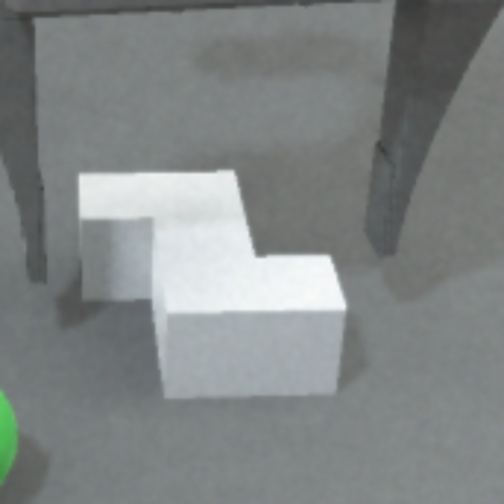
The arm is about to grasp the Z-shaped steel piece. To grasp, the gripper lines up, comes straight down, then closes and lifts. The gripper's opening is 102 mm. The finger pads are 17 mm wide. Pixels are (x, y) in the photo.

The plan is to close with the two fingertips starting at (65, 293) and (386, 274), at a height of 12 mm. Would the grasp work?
Yes
